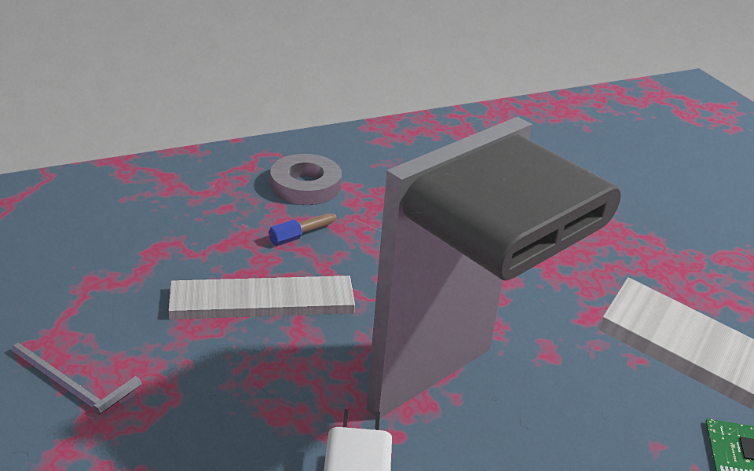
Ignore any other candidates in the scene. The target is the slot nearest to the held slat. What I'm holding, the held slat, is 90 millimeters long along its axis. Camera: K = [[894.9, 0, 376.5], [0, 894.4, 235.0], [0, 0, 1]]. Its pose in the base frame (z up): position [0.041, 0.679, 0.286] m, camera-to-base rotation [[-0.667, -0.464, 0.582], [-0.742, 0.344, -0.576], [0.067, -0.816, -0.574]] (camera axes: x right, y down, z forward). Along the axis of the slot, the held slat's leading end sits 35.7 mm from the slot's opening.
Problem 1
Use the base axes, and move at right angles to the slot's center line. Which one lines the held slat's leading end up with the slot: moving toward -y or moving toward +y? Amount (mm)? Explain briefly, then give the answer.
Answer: Move toward the bottom of the picture ≈ -1.5 mm, along [0.00, 0.64, -0.77]
Move away from the viewer ≈ 5.8 mm, along [0.00, -0.77, -0.64]
y: -1.5 × 0.64 + 5.8 × -0.77 = -5.4 mm
Answer: -y, 5.4 mm

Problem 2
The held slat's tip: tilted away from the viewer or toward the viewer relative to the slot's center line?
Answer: Toward

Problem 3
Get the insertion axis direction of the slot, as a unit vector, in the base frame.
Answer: [1.00, 0.00, 0.00]

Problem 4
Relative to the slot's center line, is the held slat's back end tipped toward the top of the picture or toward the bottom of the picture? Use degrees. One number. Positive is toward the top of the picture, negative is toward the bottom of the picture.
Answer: 5

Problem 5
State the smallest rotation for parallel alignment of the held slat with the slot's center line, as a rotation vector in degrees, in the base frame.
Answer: [0, 7, -17]

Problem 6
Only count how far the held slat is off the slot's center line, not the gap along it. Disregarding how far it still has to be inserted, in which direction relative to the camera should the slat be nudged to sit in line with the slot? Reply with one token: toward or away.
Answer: away

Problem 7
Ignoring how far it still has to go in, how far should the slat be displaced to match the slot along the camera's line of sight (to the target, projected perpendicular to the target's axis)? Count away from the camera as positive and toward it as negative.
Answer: +5.8 mm

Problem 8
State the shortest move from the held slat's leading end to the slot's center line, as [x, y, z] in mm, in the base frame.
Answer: [0.0, -5.5, -2.5]

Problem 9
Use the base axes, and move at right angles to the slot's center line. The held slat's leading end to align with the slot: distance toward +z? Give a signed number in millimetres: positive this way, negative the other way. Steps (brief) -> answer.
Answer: Move toward the bottom of the picture ≈ -1.5 mm, along [0.00, 0.64, -0.77]
Move away from the viewer ≈ 5.8 mm, along [0.00, -0.77, -0.64]
z: -1.5 × -0.77 + 5.8 × -0.64 = -2.6 mm
Answer: -2.6

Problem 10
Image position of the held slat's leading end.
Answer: [612, 302]

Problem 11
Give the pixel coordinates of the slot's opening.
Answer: [534, 248]

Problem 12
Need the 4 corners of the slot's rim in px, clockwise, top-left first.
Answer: [513, 254], [558, 229], [555, 243], [510, 268]

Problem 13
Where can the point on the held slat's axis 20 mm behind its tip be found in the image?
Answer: [672, 332]

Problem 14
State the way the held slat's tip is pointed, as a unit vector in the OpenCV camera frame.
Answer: [-0.84, -0.44, 0.32]

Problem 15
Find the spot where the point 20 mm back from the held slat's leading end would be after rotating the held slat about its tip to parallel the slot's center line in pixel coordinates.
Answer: [667, 336]

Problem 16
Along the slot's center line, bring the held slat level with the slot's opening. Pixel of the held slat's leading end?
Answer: [525, 248]
